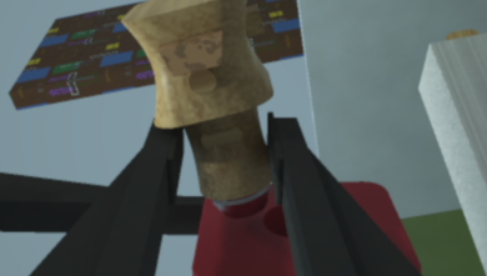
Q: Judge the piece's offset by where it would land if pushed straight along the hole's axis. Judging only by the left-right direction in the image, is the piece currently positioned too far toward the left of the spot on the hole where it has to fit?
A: Yes
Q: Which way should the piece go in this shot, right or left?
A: It should go right.
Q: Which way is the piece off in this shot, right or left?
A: It's off to the left.
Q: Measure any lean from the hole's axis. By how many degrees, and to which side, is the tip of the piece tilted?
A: 11° to the right
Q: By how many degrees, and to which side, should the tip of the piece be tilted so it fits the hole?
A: 11° to the left
